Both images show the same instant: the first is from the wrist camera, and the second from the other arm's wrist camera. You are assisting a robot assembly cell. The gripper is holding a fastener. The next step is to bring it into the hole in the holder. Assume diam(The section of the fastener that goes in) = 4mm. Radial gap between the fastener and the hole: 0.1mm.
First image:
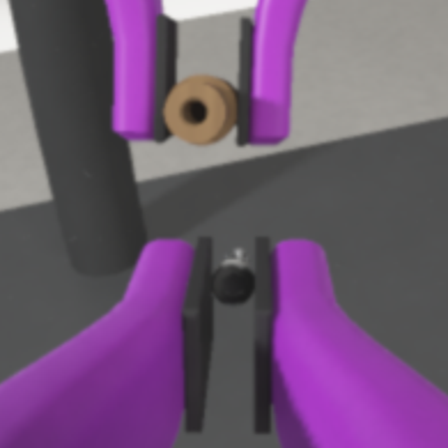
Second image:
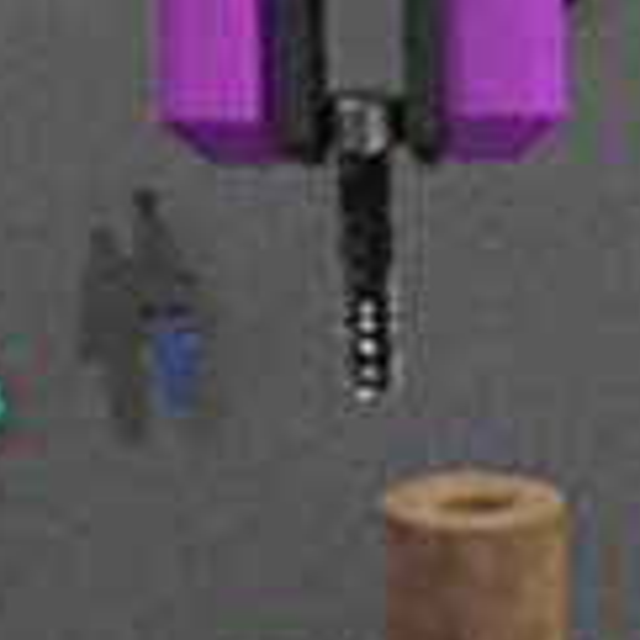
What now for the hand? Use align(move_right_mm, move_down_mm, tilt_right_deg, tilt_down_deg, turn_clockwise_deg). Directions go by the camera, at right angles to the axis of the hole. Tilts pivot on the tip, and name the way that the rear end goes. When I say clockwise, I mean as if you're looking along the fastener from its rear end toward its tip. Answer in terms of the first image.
align(-7.0, -24.7, 0, 4, 0)
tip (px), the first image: (237, 259)
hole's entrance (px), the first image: (194, 112)
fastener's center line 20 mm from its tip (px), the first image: (233, 284)
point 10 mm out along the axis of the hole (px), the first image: (188, 114)
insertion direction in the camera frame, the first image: [0.02, -0.11, 0.99]
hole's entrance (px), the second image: (473, 499)
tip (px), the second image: (373, 391)
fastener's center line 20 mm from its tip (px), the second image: (361, 101)
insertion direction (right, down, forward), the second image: [0.00, 0.95, 0.30]
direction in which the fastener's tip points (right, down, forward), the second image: [0.01, 0.93, 0.36]
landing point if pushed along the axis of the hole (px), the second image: (373, 394)
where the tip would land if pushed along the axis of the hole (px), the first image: (237, 259)
